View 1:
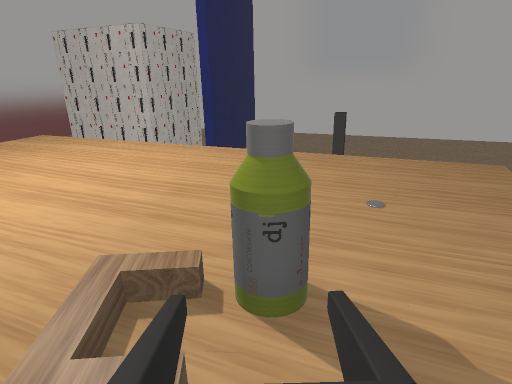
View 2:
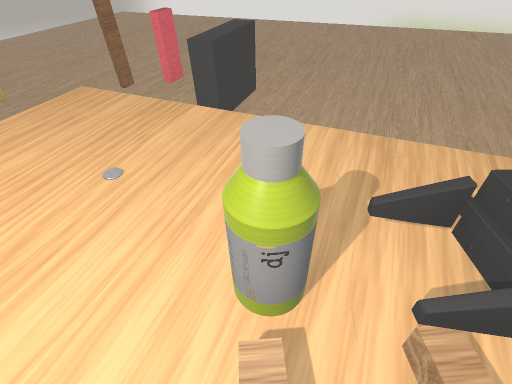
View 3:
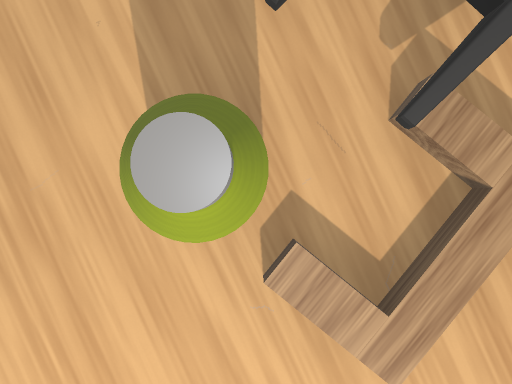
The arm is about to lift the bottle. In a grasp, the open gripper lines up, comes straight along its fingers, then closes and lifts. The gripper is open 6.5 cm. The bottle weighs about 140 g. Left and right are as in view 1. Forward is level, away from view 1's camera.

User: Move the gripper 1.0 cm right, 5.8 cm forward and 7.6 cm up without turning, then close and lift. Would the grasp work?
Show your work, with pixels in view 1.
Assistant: Open fingertips: (212, 118) and (331, 116)
Their height above the table: 12.2 cm
Way in: clear.
The fingers overlap it by 0.4 cm from their tips.
They meet a corner or a slope.
That's too steep for friction to hold.
Answer: No

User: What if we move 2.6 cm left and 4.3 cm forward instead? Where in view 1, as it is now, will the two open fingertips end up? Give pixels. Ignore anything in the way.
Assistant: (157, 256) and (268, 253)

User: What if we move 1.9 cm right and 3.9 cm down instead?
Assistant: (231, 368) and (361, 364)

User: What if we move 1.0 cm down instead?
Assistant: (188, 322) and (326, 318)

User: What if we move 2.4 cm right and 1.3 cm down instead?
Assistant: (239, 325) and (377, 322)

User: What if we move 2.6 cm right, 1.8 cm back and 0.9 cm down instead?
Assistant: (241, 349) and (397, 345)

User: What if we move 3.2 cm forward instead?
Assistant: (197, 266) and (315, 263)

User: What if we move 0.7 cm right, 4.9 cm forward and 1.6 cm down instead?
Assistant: (216, 273) and (321, 271)
